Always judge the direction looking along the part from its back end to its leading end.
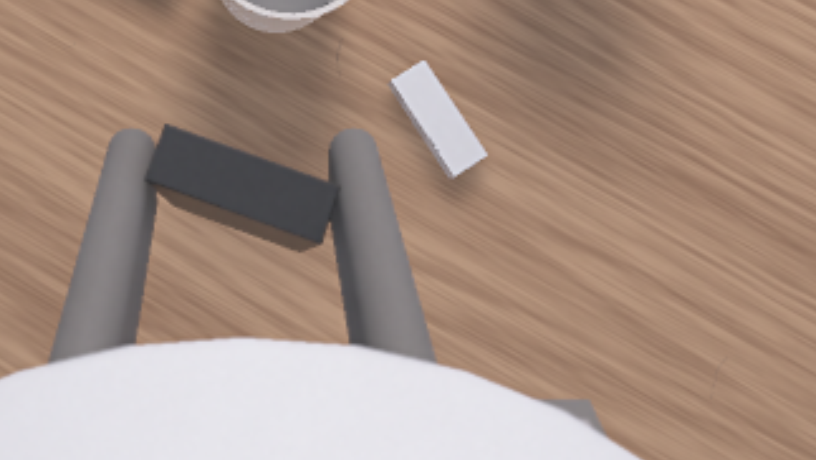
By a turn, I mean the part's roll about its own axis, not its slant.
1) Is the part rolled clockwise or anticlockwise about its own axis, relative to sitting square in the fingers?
Clockwise

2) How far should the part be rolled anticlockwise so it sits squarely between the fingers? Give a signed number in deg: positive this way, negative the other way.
19.6
